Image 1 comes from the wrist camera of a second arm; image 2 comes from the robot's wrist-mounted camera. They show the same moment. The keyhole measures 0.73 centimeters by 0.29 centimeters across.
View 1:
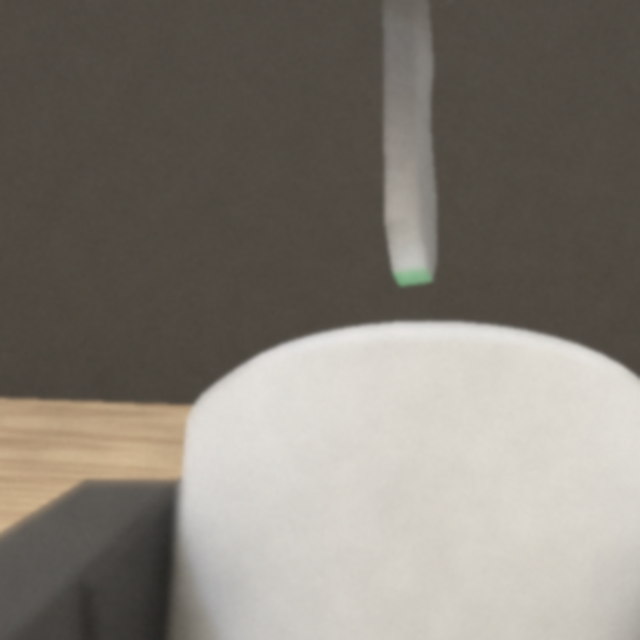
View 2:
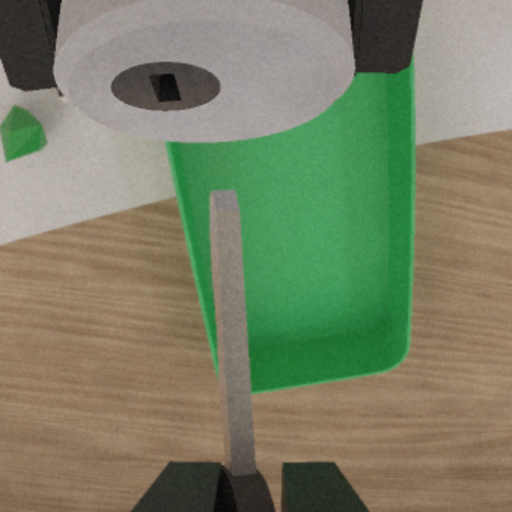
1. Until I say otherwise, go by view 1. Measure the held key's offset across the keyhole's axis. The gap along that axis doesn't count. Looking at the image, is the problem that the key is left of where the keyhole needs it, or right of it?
It's left of it.
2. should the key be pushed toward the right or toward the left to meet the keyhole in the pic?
toward the right
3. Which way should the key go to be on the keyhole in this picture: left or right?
right
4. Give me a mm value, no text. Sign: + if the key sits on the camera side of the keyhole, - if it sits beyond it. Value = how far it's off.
-2.6
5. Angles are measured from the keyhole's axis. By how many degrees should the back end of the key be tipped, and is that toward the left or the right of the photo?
1.9°, toward the right.
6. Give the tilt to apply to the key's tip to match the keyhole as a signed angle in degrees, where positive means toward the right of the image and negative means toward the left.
-1.9°
